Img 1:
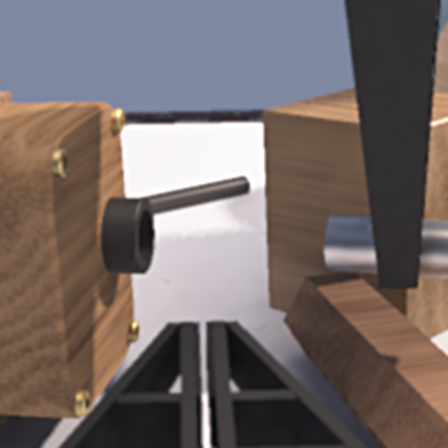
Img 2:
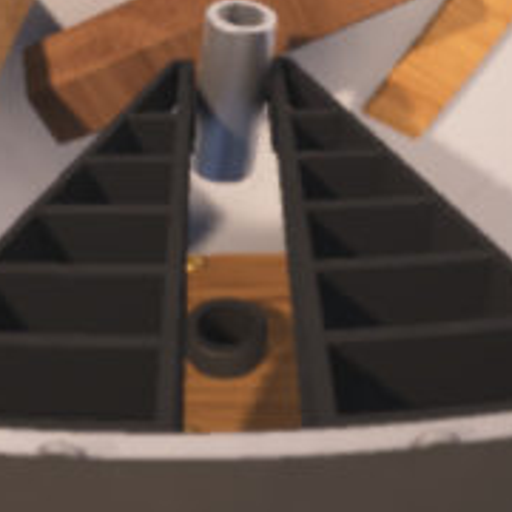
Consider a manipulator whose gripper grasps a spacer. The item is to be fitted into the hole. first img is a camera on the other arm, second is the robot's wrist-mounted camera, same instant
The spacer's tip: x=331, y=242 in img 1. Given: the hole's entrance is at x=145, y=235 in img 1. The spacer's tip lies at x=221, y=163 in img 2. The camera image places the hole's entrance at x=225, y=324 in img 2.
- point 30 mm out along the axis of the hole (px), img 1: x=276, y=237
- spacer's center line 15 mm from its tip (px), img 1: x=399, y=246
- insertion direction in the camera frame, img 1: [-0.97, -0.02, 0.24]
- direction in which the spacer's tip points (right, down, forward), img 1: [-0.93, -0.06, 0.36]
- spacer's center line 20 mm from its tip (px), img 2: x=234, y=70
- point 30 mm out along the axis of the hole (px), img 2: x=222, y=217
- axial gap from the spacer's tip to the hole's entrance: 42.2 mm
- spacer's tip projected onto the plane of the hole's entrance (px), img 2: x=225, y=321
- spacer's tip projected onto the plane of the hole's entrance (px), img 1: x=146, y=239
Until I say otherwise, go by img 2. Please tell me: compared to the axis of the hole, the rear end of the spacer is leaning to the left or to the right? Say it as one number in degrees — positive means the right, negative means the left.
8
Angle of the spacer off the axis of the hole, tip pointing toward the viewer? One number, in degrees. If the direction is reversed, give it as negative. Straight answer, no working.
0
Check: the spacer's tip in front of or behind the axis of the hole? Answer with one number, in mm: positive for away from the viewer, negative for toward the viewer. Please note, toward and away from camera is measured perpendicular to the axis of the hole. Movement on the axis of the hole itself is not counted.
0.9
